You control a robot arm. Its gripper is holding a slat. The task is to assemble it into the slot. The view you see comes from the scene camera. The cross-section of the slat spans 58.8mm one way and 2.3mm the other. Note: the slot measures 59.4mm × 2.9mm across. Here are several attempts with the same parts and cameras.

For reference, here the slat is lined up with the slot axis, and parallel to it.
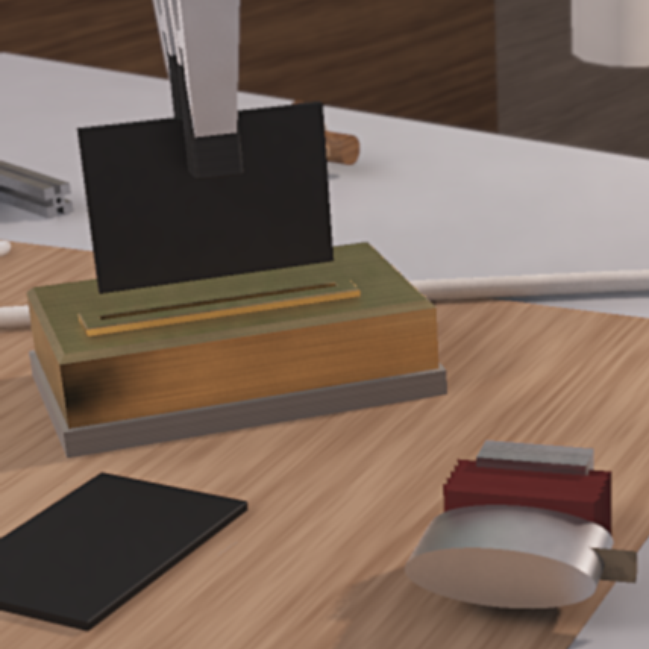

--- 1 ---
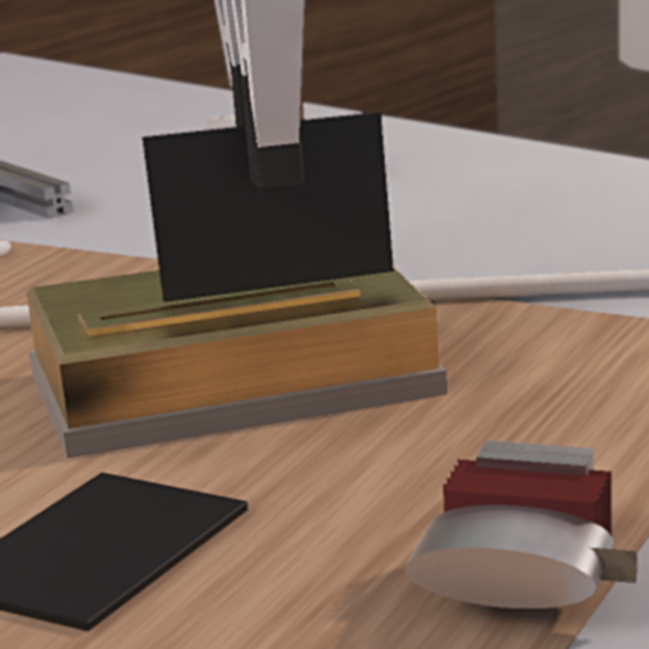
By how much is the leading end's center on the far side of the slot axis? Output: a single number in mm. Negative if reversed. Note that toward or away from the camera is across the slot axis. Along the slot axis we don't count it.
2

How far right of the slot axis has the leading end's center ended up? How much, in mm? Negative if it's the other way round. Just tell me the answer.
15

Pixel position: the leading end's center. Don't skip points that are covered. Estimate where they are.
(280, 285)

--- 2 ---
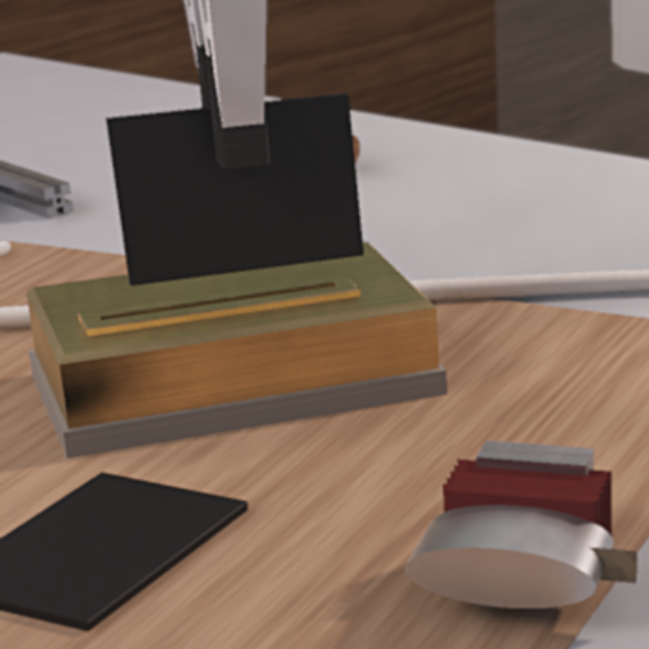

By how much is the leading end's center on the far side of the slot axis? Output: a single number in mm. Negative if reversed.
1

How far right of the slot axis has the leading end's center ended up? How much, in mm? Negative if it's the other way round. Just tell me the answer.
8

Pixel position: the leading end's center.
(248, 269)

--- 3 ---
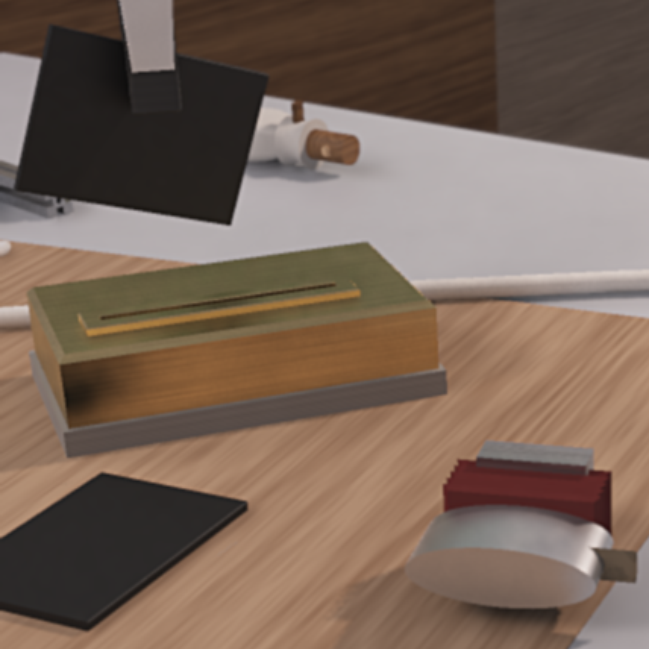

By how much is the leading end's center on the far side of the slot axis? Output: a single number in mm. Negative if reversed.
18

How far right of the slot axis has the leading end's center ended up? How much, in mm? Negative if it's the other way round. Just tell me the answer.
-21

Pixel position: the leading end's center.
(126, 208)

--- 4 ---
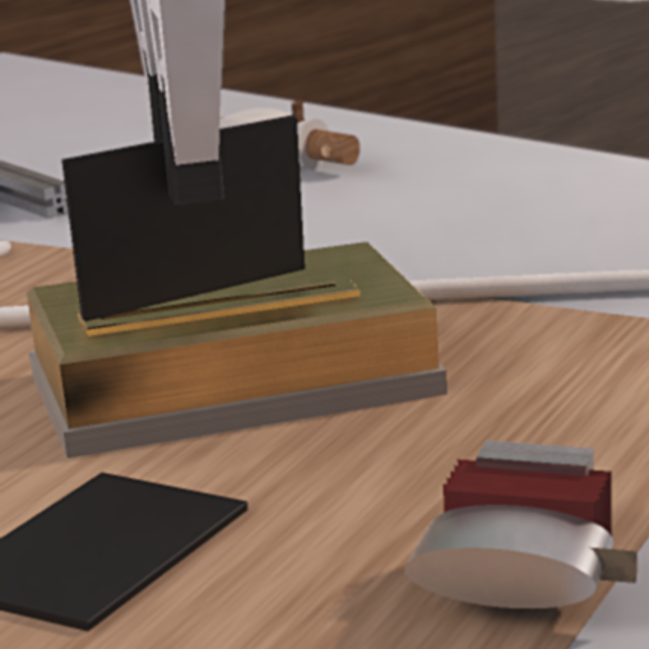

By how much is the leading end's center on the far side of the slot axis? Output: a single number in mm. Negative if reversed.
-3

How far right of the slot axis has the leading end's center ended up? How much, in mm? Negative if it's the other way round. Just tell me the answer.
-6

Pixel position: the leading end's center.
(196, 293)

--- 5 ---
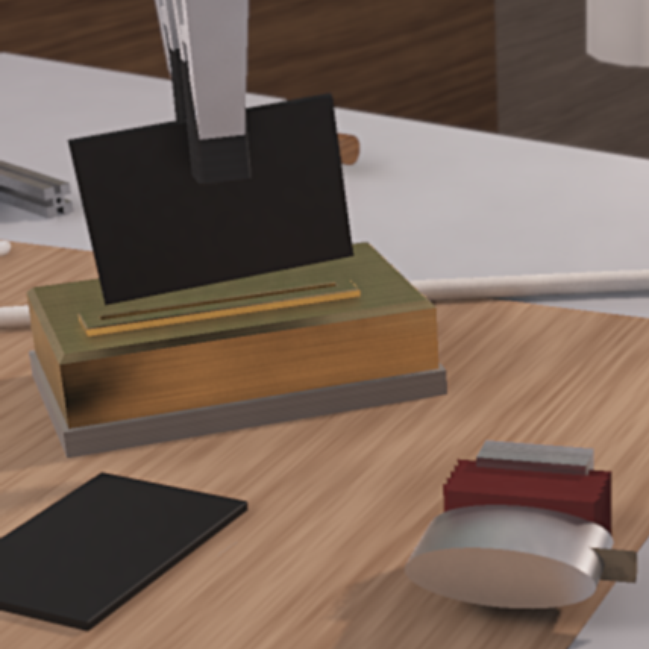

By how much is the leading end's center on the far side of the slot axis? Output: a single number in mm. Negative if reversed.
-25

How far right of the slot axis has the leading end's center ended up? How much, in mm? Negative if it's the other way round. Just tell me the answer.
3

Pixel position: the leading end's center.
(230, 278)

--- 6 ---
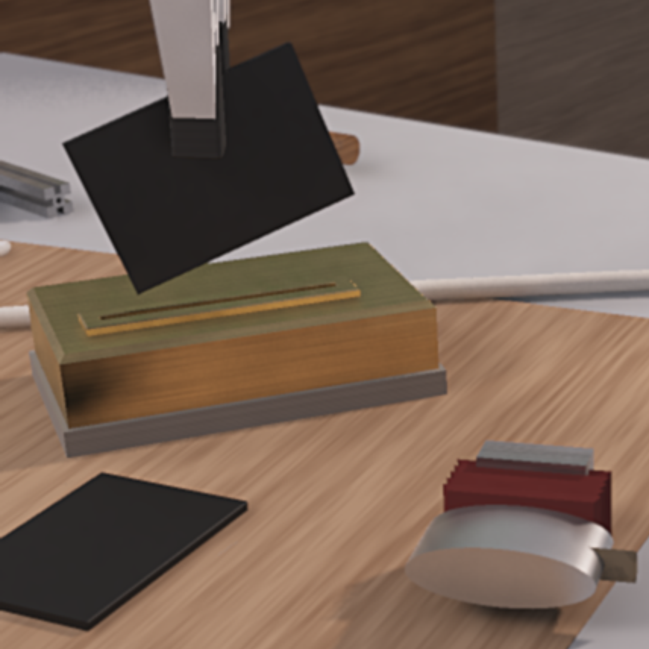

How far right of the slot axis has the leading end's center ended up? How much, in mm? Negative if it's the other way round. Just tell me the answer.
8

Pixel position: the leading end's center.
(246, 243)
